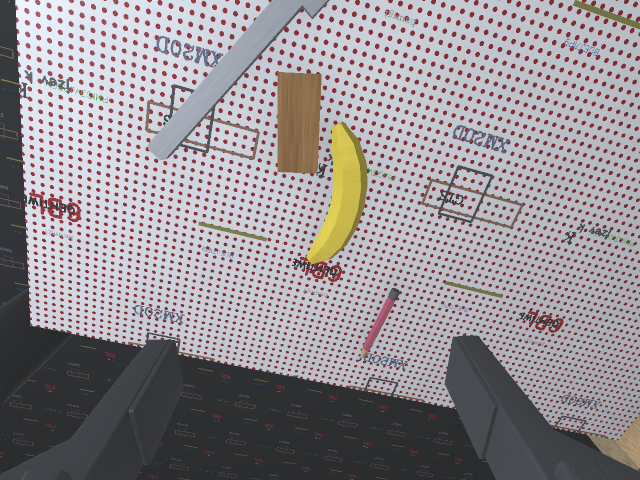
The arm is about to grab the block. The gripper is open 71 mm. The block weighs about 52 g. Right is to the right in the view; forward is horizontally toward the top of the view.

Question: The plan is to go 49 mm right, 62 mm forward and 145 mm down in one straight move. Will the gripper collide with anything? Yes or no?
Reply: No
